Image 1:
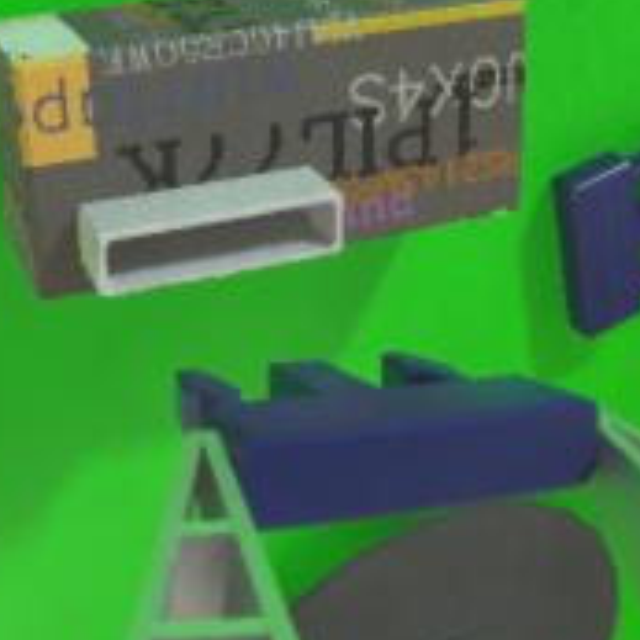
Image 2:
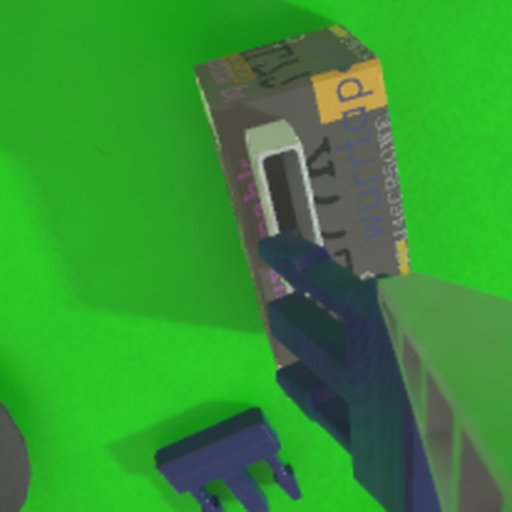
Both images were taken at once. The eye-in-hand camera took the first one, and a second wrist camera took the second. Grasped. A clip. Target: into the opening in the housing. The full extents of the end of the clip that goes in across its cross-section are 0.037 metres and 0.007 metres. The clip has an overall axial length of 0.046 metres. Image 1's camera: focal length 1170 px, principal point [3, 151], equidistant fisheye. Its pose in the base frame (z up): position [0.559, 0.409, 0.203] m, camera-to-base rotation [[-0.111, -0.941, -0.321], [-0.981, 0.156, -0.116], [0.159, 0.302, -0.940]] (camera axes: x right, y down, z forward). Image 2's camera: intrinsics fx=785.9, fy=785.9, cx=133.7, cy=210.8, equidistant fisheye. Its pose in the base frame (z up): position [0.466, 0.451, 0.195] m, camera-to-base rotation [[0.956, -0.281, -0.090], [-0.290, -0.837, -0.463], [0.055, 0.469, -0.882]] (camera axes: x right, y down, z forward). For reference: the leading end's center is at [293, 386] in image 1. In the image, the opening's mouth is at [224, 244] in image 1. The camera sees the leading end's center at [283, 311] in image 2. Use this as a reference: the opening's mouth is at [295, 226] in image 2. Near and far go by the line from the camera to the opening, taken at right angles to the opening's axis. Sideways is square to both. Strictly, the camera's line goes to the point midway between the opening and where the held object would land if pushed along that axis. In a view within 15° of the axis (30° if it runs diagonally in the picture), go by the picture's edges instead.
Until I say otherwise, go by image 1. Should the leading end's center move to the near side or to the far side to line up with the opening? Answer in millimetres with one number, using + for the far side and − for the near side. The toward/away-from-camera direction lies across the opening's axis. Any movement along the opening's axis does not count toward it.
-8
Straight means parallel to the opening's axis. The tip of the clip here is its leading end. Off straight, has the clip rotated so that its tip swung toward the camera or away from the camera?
Away from the camera
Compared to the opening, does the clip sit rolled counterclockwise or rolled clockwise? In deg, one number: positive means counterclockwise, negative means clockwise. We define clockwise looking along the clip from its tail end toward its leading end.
-6
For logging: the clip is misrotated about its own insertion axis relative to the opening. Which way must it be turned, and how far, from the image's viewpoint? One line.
counterclockwise 6 degrees
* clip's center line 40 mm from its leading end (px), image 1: [409, 452]
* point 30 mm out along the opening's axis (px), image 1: [298, 329]
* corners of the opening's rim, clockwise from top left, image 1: [104, 242], [336, 200], [336, 246], [108, 290]
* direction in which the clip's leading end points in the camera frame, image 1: [-0.07, 0.01, 1.00]
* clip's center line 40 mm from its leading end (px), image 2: [410, 415]
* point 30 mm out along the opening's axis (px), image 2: [331, 301]
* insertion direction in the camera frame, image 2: [-0.06, -0.47, 0.88]
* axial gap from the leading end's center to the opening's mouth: 29 mm
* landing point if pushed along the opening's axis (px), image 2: [255, 237]
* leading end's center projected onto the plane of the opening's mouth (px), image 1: [225, 299]
